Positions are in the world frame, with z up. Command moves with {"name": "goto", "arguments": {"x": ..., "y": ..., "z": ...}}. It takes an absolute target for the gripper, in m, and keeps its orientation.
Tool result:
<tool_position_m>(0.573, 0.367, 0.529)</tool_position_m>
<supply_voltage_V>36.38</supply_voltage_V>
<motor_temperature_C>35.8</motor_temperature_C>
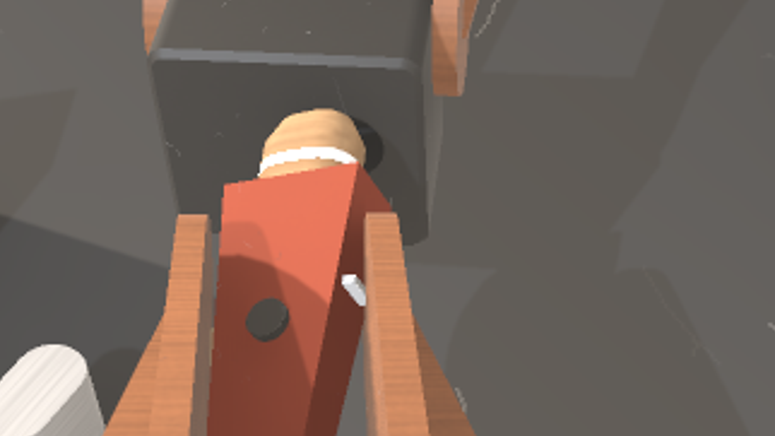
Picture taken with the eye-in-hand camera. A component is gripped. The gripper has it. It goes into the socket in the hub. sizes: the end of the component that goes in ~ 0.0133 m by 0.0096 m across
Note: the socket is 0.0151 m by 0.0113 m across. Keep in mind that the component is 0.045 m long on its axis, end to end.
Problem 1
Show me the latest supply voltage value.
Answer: 36.38 V
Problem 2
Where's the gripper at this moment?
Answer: (0.573, 0.367, 0.529)
